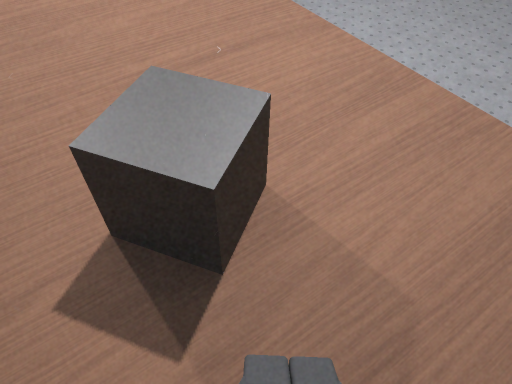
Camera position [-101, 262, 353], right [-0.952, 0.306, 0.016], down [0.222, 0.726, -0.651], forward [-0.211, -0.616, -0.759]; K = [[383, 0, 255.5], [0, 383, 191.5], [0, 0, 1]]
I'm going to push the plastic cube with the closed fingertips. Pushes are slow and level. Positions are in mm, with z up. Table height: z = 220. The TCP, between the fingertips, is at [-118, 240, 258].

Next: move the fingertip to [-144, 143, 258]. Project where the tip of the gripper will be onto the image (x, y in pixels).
[262, 107]

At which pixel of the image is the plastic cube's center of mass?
[186, 168]

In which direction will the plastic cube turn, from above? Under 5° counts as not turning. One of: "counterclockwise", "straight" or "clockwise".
counterclockwise
